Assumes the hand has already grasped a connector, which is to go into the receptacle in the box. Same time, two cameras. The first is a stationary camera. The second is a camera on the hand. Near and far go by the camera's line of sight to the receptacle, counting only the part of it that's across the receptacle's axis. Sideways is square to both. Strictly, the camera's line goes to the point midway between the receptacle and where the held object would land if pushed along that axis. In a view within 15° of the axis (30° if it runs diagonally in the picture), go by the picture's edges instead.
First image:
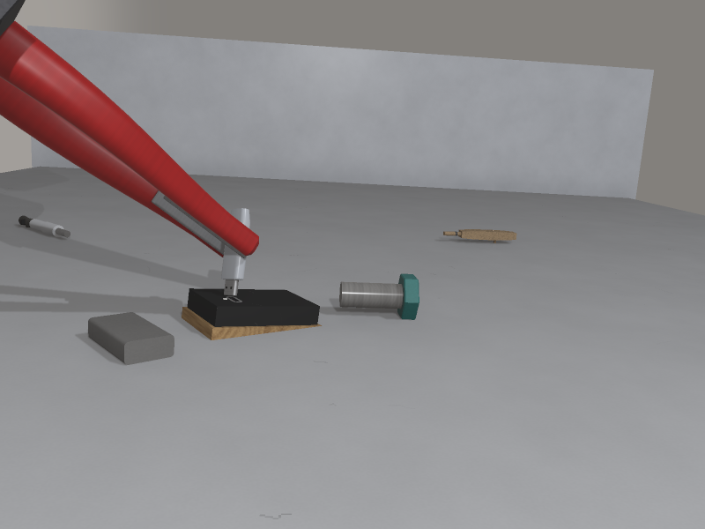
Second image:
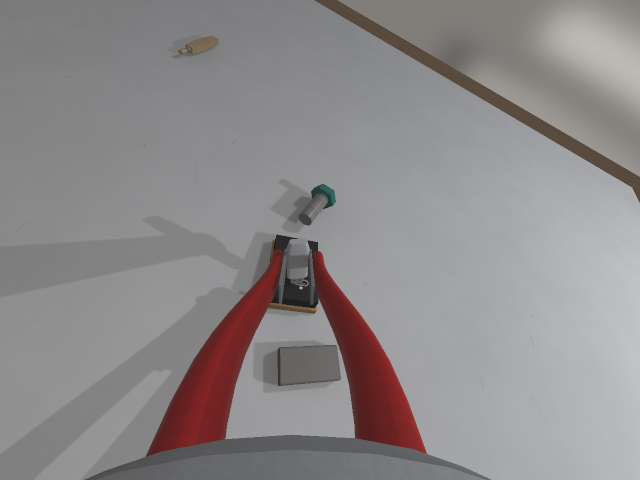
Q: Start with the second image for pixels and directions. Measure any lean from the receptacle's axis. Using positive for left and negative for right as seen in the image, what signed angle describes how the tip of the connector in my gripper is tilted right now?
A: -14.1°
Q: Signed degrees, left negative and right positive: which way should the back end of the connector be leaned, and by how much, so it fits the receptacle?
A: +14.1°
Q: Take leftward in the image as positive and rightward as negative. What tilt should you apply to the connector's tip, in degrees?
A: 14.1°
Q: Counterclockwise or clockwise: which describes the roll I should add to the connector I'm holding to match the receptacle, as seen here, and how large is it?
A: Clockwise, 8.8°.
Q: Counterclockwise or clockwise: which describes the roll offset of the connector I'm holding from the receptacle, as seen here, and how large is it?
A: Counterclockwise, 8.8°.
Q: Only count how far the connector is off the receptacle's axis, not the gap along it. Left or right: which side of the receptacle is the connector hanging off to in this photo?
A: left
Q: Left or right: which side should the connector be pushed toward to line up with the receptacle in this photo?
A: right
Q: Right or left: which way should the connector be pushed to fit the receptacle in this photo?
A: It should be pushed to the right.
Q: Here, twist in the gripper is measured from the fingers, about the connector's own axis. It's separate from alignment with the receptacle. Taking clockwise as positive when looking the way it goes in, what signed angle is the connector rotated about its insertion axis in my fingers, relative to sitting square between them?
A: -8.8°
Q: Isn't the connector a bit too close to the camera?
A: Yes
